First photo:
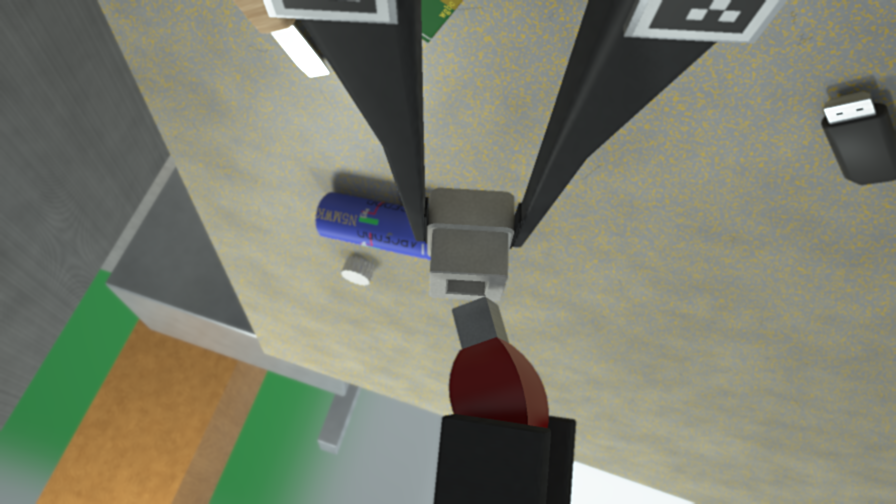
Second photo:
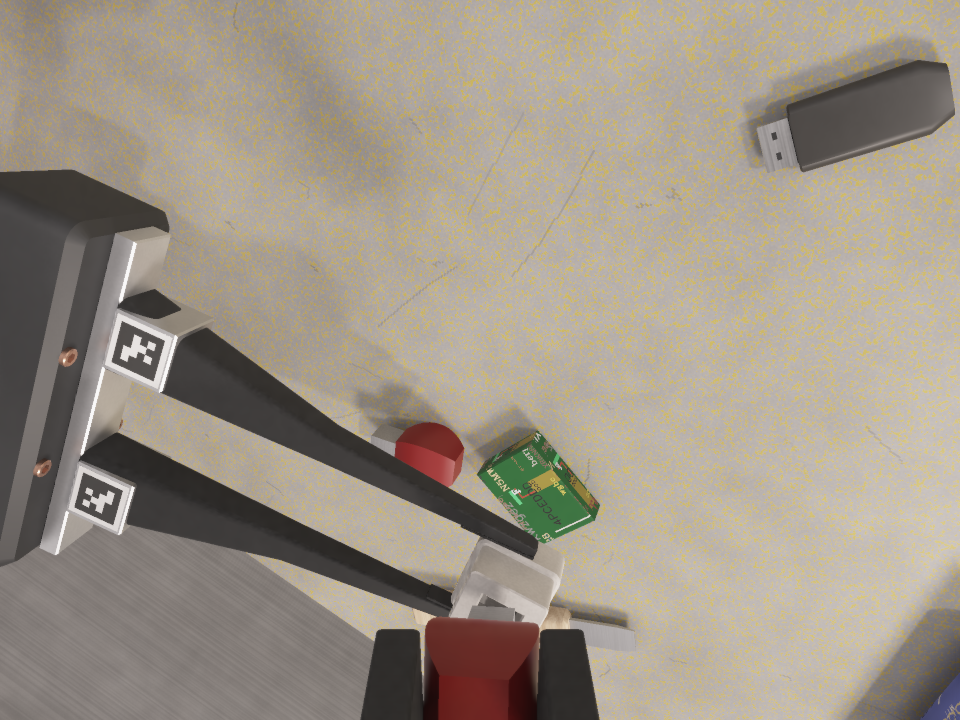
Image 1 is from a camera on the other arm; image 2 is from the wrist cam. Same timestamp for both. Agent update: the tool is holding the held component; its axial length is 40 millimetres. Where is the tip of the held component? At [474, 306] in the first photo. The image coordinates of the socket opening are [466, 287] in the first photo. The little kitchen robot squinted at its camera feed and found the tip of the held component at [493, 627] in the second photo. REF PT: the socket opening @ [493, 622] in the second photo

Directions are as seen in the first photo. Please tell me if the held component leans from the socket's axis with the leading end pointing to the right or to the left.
left

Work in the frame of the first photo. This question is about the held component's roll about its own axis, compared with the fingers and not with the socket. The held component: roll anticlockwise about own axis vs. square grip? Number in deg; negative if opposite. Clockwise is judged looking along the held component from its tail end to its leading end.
-1.3

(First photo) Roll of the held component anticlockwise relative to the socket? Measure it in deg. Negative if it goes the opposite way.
25.0

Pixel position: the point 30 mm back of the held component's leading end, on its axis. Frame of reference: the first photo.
[504, 412]

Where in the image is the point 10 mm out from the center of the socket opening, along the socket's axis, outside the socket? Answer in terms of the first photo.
[465, 321]

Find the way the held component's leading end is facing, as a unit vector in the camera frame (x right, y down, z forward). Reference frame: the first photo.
[-0.23, -0.88, 0.41]

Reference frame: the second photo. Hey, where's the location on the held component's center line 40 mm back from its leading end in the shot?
[473, 706]

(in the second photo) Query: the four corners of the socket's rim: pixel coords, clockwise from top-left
[482, 595], [522, 616], [504, 648], [466, 627]

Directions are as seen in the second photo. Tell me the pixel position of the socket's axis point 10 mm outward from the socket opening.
[485, 647]

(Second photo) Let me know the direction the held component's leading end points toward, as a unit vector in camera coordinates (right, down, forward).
[0.11, 0.02, 0.99]

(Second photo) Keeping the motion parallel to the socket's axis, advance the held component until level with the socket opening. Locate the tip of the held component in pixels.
[497, 614]

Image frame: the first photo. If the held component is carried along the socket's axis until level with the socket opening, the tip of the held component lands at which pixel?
[475, 288]

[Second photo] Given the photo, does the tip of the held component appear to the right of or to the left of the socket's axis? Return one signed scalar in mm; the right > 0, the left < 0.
0.3
